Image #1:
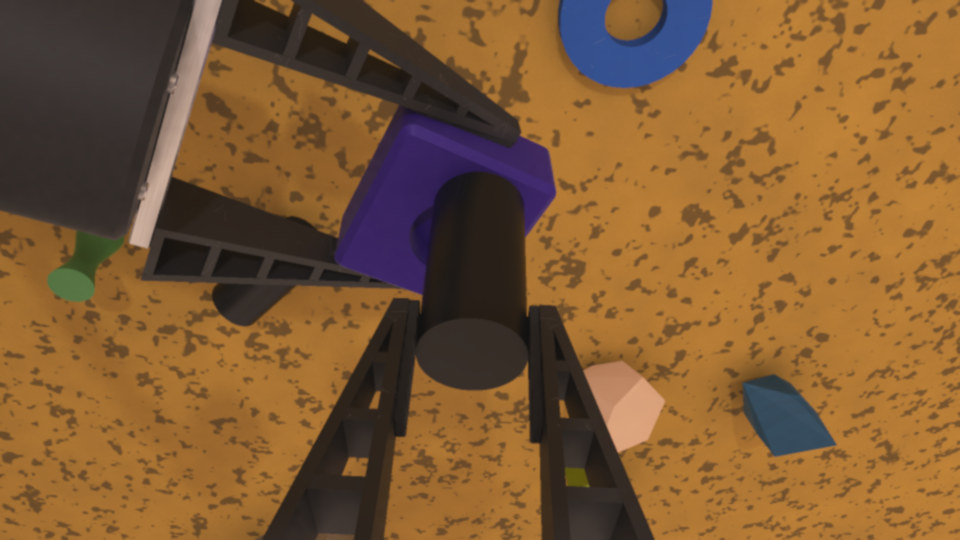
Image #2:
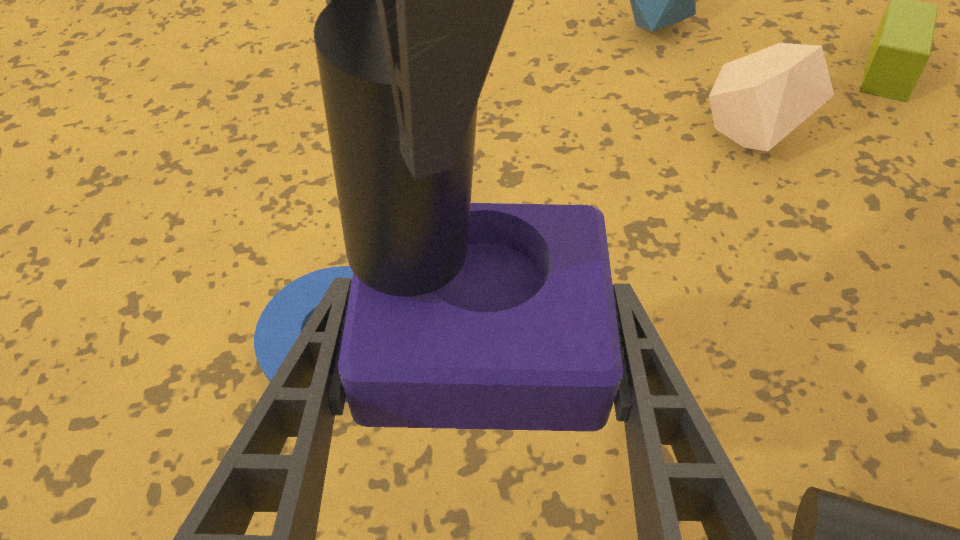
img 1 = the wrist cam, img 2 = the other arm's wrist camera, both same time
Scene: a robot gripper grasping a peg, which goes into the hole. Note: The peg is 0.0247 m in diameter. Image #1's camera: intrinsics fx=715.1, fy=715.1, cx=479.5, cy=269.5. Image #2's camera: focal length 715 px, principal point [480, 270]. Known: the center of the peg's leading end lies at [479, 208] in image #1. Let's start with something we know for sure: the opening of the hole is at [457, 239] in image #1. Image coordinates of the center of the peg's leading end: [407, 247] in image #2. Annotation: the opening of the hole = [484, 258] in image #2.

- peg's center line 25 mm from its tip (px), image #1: [475, 272]
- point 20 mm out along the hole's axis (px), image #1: [457, 286]
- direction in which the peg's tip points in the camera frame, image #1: [0.03, -0.69, 0.72]
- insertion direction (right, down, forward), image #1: [-0.02, -0.67, 0.74]
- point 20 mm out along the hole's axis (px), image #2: [486, 191]
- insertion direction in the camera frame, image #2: [-0.01, 0.62, 0.78]
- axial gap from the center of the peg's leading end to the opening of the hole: 5.1 mm
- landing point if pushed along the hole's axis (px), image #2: [408, 262]
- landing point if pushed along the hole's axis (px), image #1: [478, 197]
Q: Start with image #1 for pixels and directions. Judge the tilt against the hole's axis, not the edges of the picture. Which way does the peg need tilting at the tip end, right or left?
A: Left
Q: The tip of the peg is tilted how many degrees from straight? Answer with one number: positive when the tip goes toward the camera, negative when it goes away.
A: +2°
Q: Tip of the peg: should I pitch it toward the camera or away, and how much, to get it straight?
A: Away, 2°
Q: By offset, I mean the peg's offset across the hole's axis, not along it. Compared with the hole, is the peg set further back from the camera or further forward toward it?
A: Further forward
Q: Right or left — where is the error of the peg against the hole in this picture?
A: Right
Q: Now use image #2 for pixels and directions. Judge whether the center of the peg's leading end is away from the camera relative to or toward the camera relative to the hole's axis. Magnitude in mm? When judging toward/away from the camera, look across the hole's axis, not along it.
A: 0.4 mm toward
